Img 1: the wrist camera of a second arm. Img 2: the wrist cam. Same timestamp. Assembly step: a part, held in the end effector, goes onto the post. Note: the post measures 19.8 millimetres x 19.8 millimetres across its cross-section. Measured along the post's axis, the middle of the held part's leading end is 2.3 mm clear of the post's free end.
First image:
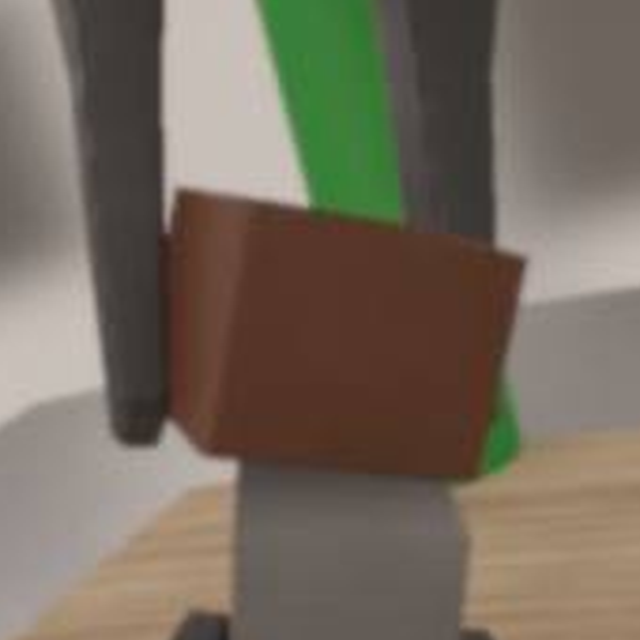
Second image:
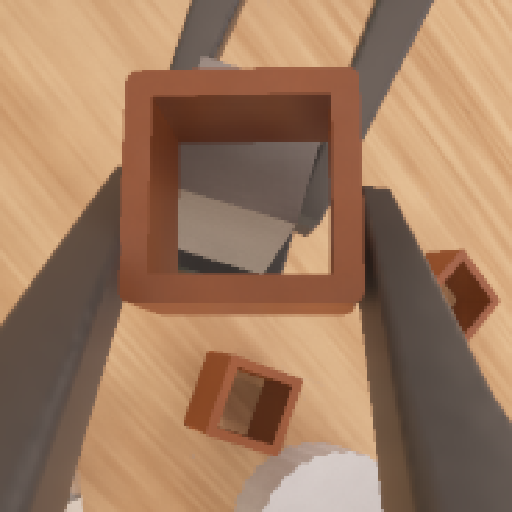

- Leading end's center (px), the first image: (300, 432)
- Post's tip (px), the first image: (345, 493)
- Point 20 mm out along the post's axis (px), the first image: (360, 273)
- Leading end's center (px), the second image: (253, 216)
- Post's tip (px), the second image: (248, 138)
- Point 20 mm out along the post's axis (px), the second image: (260, 90)
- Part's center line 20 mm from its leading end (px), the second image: (241, 185)
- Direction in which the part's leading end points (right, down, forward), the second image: [0.05, 0.22, 0.98]
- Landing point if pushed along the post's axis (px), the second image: (252, 219)
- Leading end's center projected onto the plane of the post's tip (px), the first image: (299, 455)

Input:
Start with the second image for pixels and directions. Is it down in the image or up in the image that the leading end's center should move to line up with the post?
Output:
Up

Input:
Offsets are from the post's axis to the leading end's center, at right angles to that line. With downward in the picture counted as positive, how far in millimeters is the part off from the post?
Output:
+11.7 mm

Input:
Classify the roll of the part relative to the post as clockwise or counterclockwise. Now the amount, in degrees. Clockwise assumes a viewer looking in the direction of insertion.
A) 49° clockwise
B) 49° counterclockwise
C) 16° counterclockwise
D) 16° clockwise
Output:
C

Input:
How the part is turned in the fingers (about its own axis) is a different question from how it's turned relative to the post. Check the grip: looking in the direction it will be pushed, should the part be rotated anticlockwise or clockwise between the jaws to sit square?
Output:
It should be rotated clockwise between the jaws.

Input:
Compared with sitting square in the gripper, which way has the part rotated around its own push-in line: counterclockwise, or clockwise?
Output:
It has rotated counterclockwise, by 5 degrees.

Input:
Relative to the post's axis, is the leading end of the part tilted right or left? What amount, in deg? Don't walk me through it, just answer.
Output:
Right, 8°

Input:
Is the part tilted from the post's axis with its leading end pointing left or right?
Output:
Right
